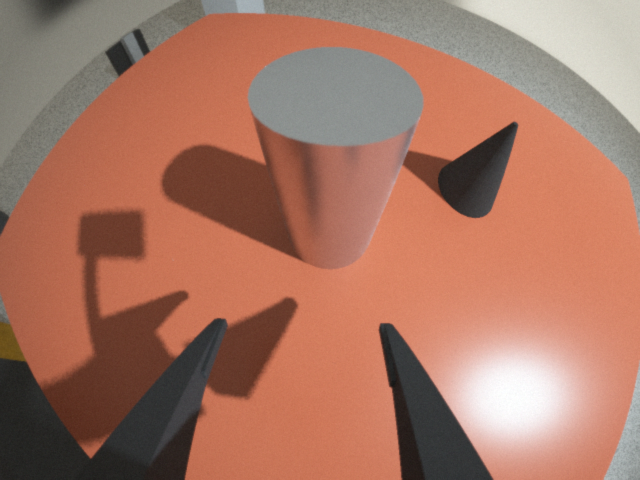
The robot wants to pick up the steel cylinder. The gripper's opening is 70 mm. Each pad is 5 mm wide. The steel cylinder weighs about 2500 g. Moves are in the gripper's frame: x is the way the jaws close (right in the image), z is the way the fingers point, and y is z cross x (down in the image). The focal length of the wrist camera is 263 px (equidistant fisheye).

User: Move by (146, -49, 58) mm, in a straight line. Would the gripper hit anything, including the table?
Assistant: No

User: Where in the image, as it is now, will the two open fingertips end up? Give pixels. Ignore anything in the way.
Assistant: (486, 190) and (555, 199)

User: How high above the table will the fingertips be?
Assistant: 50 mm
